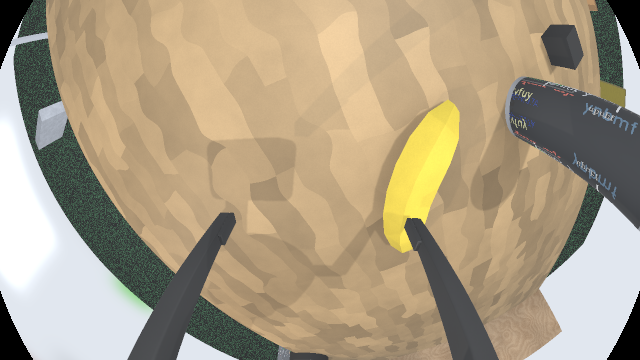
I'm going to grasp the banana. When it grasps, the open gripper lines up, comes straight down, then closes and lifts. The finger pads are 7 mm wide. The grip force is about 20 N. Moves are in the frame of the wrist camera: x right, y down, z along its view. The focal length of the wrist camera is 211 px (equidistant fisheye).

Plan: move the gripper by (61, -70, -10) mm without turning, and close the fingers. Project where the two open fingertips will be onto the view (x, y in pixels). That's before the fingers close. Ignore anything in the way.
(342, 87) and (486, 110)

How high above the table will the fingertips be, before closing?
12 mm

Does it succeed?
No

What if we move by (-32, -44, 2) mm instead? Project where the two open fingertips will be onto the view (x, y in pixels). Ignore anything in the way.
(193, 144) and (351, 144)

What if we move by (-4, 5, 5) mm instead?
(233, 224) and (396, 229)

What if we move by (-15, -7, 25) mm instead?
(228, 200) and (370, 205)

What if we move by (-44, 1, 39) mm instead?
(205, 207) and (327, 214)

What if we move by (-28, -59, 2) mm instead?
(199, 120) and (357, 118)

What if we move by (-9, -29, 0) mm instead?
(220, 166) and (391, 170)

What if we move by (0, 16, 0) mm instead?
(237, 243) and (403, 248)
